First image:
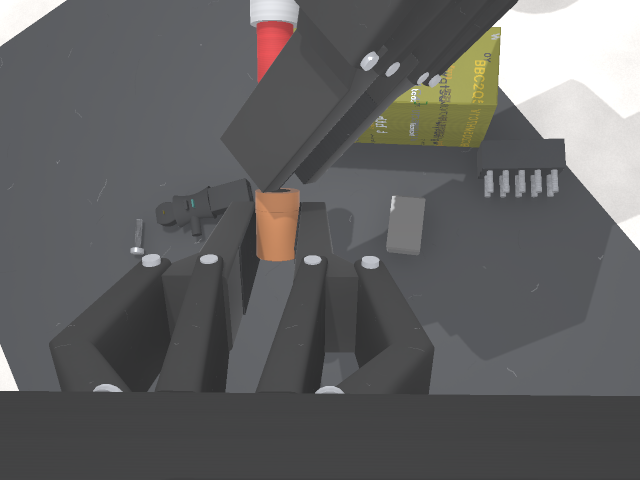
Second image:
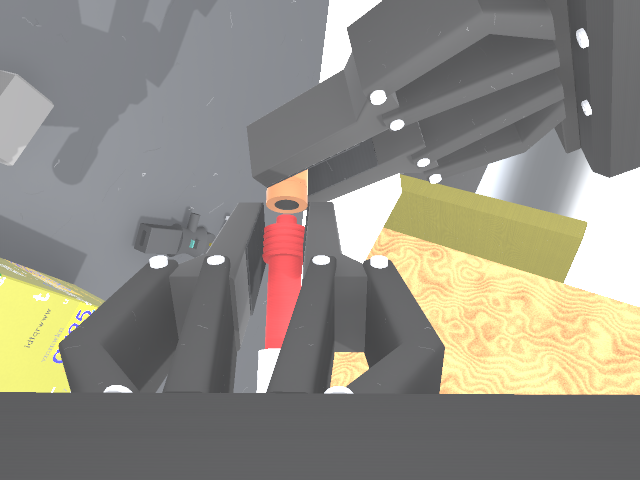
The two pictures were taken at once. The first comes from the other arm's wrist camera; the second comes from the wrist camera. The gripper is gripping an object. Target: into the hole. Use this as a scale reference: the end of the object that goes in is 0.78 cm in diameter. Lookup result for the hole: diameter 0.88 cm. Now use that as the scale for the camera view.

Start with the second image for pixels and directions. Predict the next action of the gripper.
It's lined up and straight, so push it straight in.
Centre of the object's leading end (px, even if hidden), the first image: (276, 175)
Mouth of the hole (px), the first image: (277, 190)
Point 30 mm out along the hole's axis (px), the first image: (276, 102)
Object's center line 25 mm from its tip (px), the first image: (275, 101)
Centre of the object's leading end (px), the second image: (286, 218)
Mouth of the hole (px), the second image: (286, 205)
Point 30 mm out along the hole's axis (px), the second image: (284, 281)
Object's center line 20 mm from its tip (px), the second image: (285, 269)
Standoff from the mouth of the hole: 5.4 mm
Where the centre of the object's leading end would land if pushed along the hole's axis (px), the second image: (287, 205)
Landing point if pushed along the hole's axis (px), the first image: (277, 190)
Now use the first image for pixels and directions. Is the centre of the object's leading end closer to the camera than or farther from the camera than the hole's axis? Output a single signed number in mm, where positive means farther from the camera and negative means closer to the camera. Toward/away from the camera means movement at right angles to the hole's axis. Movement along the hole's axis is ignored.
0.0
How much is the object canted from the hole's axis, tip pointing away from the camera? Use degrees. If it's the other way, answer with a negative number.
0
